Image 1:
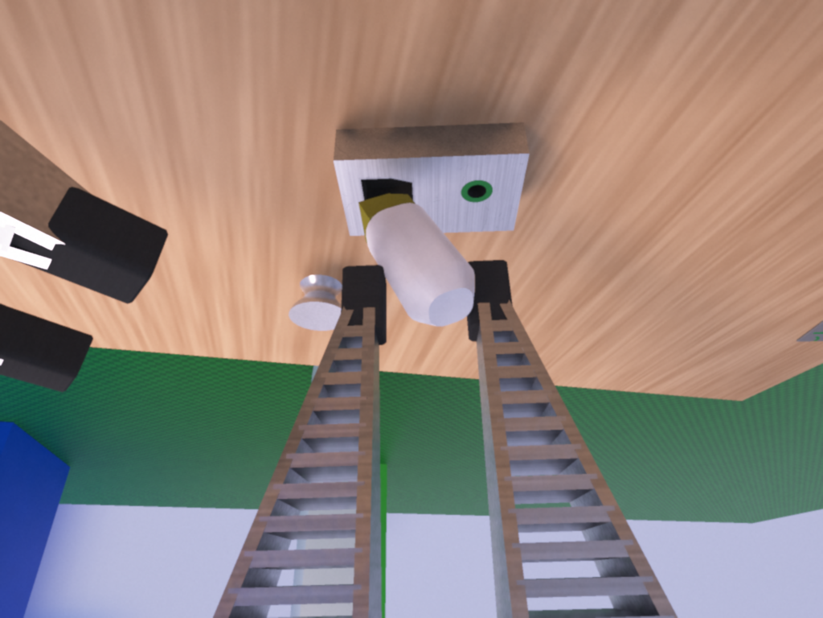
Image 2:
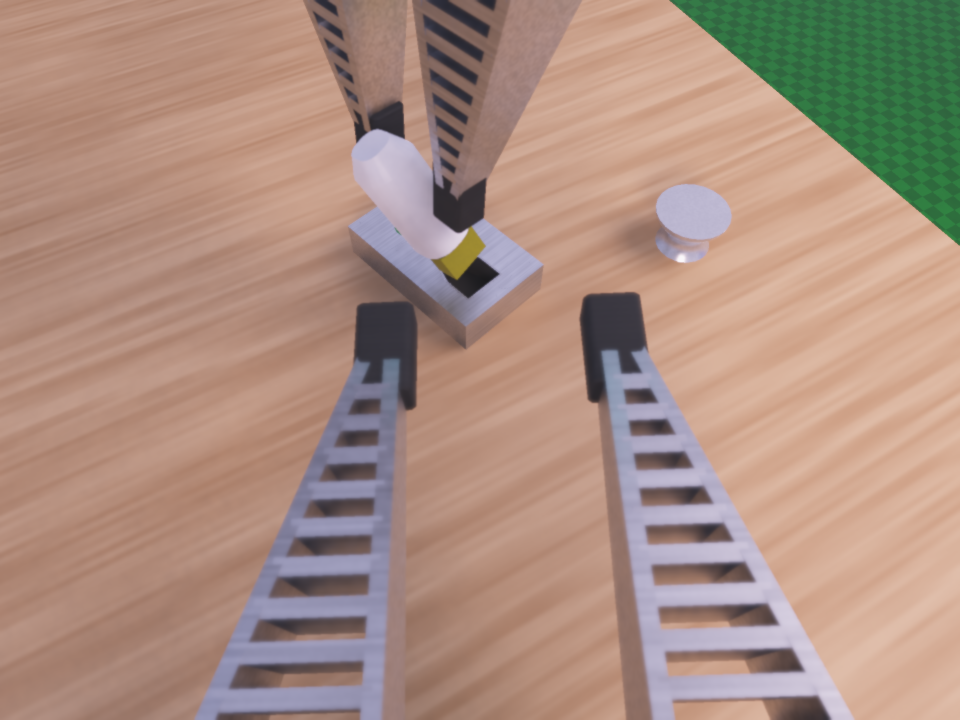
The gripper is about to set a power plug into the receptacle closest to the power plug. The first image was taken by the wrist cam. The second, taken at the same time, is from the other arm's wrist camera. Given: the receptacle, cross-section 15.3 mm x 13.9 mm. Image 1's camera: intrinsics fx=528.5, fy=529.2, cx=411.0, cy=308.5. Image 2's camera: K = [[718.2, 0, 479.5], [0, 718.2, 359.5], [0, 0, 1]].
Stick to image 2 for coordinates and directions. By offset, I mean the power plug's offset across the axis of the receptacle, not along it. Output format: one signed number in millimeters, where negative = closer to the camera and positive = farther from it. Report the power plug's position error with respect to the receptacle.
-3.1

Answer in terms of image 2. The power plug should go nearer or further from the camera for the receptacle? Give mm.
Further, 3.1 mm.

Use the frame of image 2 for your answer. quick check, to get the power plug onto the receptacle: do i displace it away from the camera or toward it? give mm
away from the camera, 3.1 mm

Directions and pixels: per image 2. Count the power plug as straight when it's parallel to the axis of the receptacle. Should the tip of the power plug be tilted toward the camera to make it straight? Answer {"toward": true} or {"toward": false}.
{"toward": false}

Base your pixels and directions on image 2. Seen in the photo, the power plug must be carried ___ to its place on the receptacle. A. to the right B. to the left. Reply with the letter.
A

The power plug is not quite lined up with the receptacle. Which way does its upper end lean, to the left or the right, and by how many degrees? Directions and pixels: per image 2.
To the left, 28.0°

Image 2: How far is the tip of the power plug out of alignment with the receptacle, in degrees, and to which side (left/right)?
28.0 degrees, right

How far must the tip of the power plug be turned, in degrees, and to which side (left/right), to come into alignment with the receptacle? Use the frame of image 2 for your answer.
28.0 degrees, left
